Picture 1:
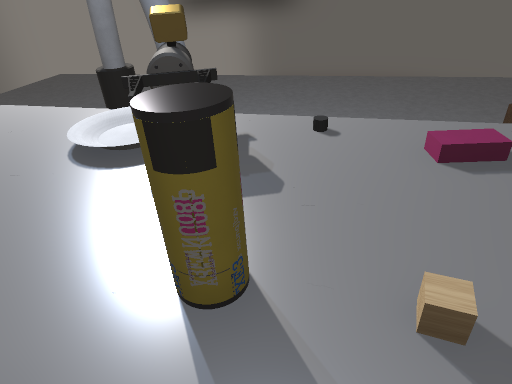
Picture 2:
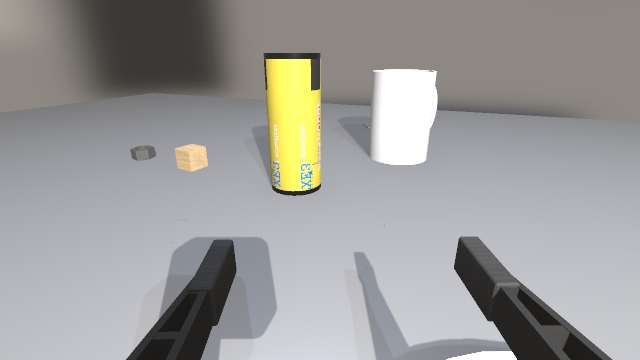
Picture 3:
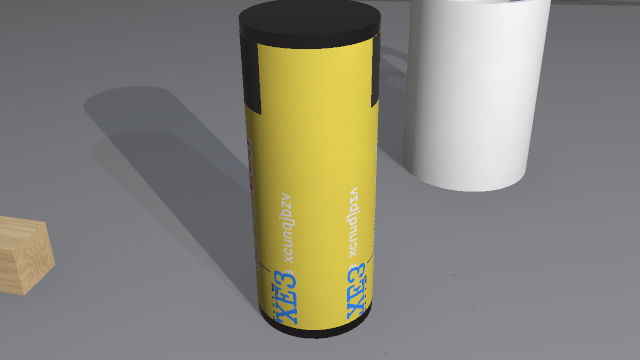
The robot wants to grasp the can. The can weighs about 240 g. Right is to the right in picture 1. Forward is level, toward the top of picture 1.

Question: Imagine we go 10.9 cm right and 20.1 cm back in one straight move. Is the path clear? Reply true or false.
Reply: false
